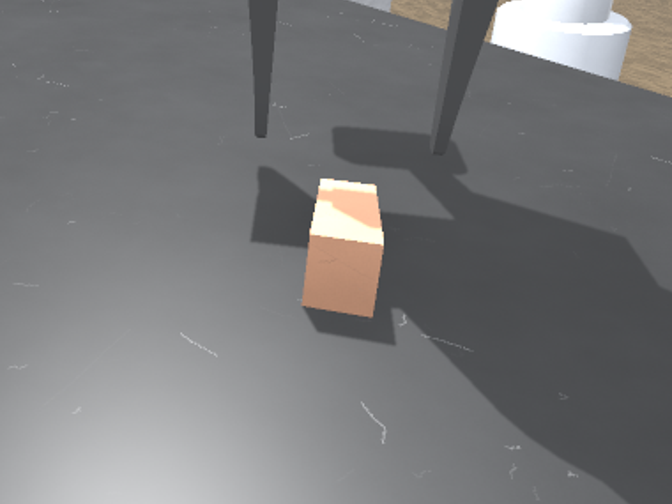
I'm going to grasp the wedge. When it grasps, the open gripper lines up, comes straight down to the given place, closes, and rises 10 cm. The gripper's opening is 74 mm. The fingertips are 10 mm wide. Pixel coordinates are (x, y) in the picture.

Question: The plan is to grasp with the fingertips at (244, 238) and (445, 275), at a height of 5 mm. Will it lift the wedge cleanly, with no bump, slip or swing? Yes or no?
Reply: Yes
